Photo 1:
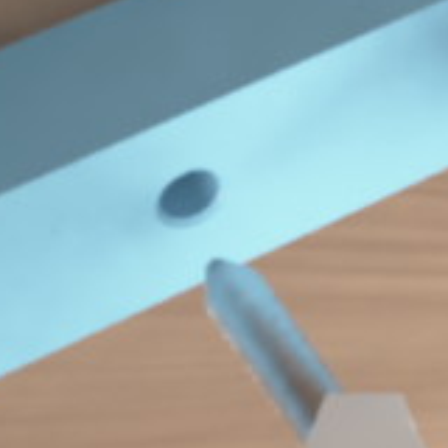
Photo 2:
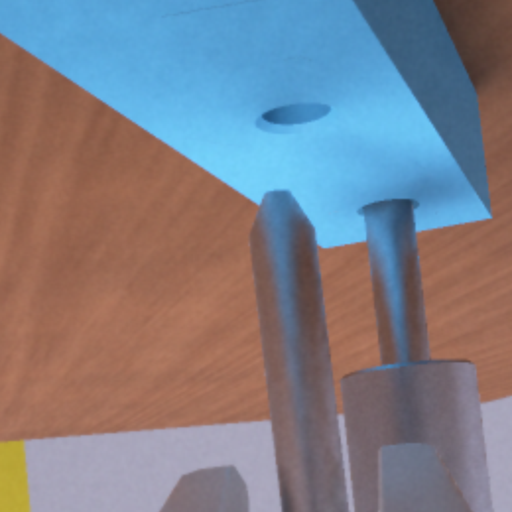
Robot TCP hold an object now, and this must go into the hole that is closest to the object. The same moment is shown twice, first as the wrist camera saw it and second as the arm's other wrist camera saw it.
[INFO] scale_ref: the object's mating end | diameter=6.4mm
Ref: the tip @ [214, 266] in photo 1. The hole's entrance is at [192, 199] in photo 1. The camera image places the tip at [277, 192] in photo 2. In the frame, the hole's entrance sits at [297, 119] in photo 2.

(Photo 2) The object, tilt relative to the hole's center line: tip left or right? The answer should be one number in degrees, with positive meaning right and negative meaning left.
-1
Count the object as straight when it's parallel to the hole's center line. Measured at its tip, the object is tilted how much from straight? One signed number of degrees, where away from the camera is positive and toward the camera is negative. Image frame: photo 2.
-5°
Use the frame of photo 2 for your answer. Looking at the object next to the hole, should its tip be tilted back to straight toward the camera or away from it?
Its tip should be tilted back away from the camera.
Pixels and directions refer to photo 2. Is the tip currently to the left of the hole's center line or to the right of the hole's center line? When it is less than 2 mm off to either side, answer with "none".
Left
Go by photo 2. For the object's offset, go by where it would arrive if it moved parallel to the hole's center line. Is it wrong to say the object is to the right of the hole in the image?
Yes
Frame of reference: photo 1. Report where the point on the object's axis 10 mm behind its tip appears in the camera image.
[264, 335]
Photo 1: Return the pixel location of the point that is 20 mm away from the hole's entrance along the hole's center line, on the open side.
[277, 343]
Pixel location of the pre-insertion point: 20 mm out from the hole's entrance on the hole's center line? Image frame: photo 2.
[320, 326]
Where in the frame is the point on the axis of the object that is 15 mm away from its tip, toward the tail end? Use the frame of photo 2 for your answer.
[296, 350]
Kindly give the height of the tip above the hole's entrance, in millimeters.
7.0
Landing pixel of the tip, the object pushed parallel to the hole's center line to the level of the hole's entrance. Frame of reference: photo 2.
[269, 120]
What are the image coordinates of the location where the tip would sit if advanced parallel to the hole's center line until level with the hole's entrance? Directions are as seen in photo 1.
[187, 218]
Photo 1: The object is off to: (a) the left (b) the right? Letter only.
a
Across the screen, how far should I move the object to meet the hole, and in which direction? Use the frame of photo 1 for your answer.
1.5 mm to the right
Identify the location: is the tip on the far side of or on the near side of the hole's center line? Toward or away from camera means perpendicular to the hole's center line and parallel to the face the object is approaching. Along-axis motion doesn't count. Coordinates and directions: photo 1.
Far side
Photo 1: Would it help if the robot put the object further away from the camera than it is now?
No
